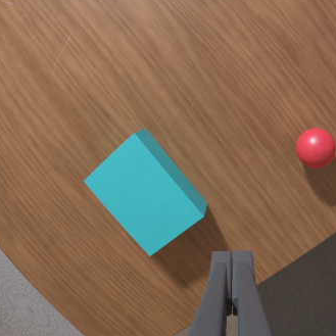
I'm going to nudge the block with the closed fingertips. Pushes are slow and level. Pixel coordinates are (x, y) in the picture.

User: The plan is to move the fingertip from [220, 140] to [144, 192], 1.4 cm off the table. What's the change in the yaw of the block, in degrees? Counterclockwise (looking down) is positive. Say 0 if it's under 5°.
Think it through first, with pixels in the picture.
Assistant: In the picture, it goes mostly left.
The center of mass is at [146, 192].
The push's line passes through the center of mass.
Pushing left, through the center of mass, slides it with almost no turn.
Answer: 0
